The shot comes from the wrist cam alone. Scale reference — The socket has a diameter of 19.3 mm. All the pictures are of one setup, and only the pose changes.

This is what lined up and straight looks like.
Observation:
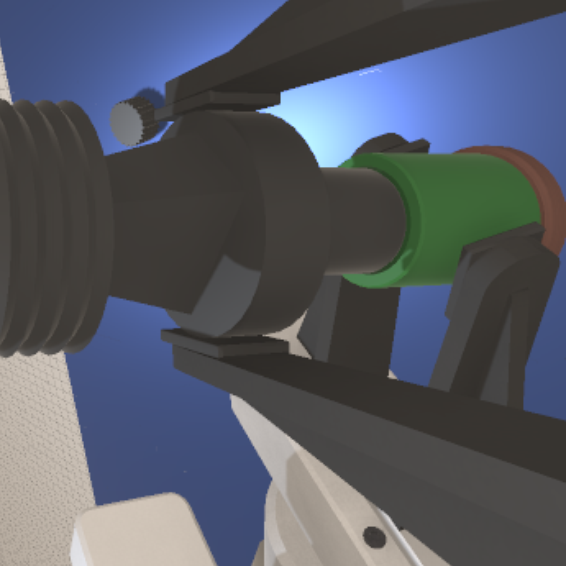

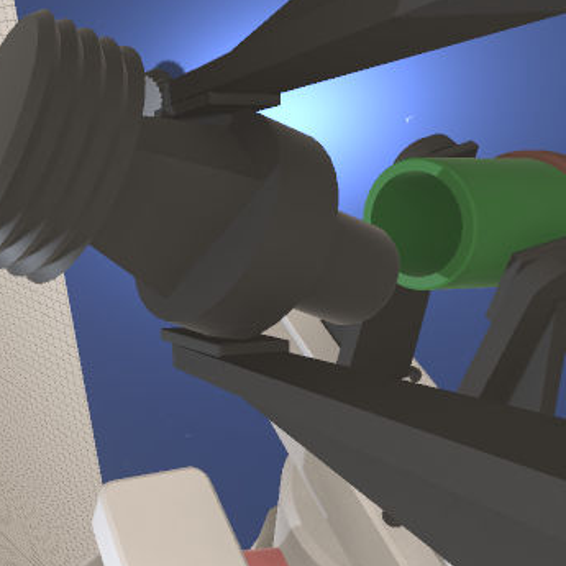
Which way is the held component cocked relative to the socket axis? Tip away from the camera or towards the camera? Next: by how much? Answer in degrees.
3.2° away
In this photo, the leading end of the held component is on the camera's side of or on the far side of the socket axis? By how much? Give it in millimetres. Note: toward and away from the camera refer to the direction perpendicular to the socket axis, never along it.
2 mm to the far side
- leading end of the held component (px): (354, 275)
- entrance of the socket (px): (413, 223)
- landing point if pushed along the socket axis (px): (409, 273)

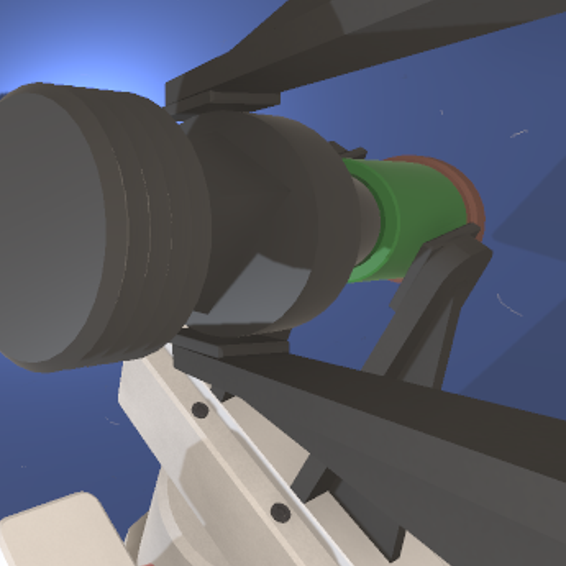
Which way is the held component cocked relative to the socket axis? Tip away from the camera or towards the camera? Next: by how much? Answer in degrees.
0.0°
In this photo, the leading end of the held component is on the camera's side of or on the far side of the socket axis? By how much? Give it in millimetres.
0 mm
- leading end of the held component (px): (333, 221)
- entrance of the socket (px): (333, 220)
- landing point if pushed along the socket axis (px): (333, 221)

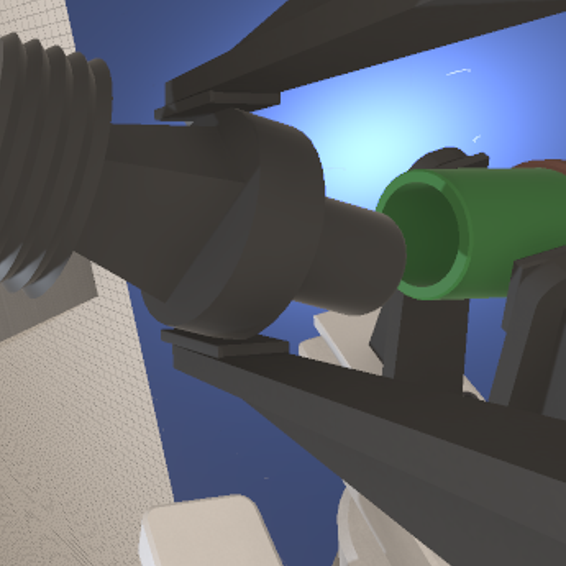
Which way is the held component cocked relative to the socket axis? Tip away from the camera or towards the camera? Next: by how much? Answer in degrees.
4.3° away
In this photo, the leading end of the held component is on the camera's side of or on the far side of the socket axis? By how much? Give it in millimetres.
4 mm to the camera's side
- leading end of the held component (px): (364, 264)
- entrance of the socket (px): (416, 234)
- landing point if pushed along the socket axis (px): (435, 262)

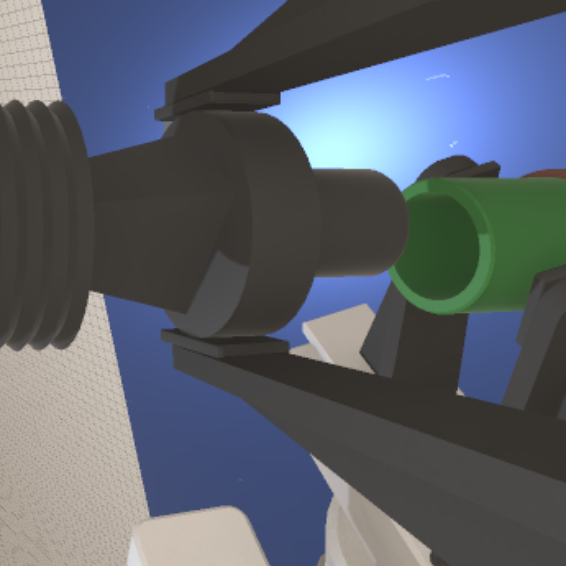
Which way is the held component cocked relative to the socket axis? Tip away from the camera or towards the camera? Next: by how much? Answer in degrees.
0.2° away
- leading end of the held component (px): (369, 222)
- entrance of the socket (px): (431, 245)
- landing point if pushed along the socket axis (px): (430, 221)

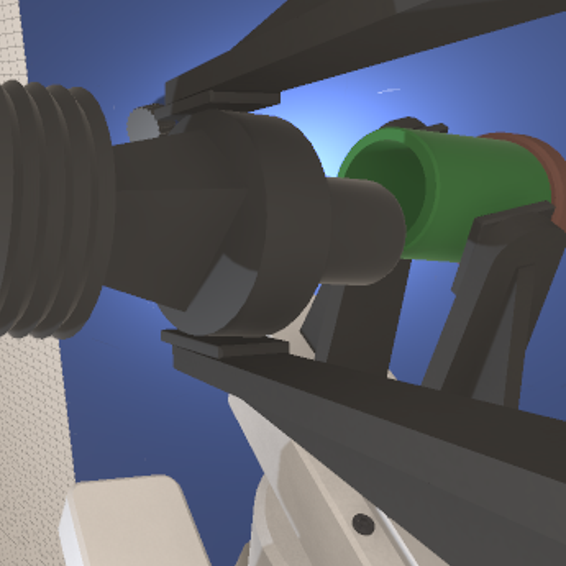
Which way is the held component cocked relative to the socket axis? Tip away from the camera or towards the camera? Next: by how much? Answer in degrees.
0.6° away
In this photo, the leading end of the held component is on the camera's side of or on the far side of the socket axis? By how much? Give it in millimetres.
3 mm to the camera's side
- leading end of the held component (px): (363, 232)
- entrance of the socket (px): (380, 191)
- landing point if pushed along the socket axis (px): (390, 234)

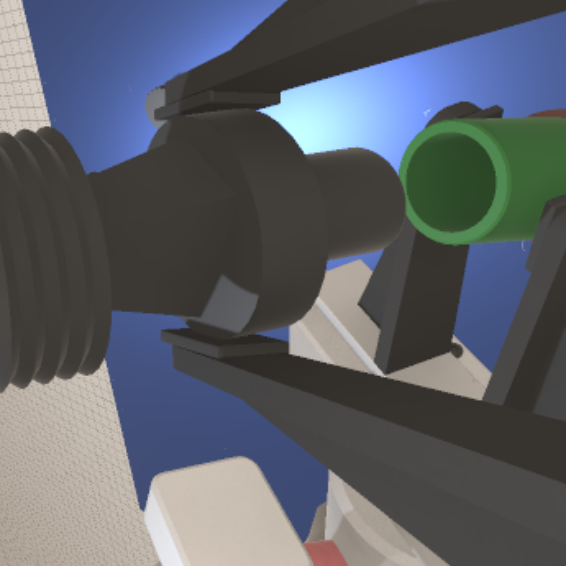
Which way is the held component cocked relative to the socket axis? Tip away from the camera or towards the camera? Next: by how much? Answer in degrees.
0.6° towards
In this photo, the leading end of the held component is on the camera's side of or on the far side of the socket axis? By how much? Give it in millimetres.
5 mm to the camera's side
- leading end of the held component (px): (364, 199)
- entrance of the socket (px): (447, 182)
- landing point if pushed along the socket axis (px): (473, 193)

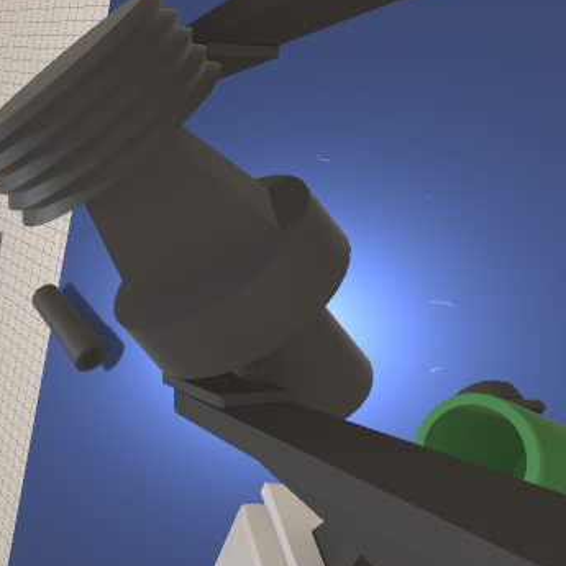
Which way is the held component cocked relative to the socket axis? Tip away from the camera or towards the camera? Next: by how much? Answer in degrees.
0.8° towards
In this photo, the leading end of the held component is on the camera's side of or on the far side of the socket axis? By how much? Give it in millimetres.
2 mm to the far side
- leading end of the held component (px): (321, 391)
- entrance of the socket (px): (470, 457)
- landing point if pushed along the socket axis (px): (465, 447)
